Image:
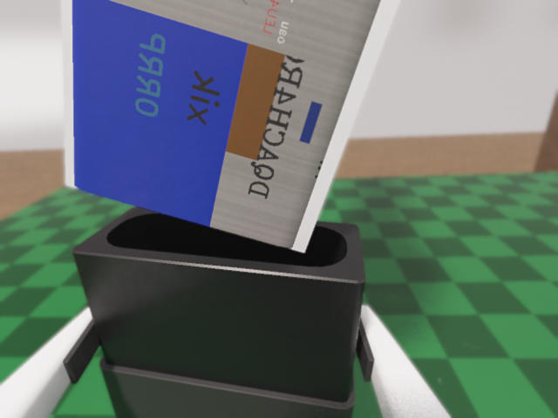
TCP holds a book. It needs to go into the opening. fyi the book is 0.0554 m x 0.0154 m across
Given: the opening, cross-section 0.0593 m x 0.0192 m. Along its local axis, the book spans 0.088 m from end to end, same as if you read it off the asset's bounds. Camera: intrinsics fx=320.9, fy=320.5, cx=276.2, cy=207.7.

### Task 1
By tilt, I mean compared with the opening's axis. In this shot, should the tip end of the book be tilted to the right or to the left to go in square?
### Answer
It should be tilted to the right.
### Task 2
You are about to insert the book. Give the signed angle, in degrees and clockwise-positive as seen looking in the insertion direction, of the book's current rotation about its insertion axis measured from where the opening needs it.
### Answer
-5°
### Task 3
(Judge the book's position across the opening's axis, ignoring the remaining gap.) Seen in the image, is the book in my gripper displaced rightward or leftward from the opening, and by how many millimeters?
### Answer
Leftward, 7 mm
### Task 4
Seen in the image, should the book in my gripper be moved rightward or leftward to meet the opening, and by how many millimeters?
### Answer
Rightward, 7 mm
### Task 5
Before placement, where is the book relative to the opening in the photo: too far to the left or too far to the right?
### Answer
It's too far to the left.
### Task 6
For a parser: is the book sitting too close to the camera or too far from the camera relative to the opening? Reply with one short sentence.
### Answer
It is too far from the camera.
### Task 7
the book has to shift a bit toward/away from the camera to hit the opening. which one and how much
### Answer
toward, 3 mm
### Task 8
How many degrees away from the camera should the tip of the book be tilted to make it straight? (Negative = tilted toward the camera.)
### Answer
-6°
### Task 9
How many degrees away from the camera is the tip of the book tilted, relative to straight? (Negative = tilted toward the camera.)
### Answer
6°
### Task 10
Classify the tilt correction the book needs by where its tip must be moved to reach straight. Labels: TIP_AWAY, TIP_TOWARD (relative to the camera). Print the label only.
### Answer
TIP_TOWARD
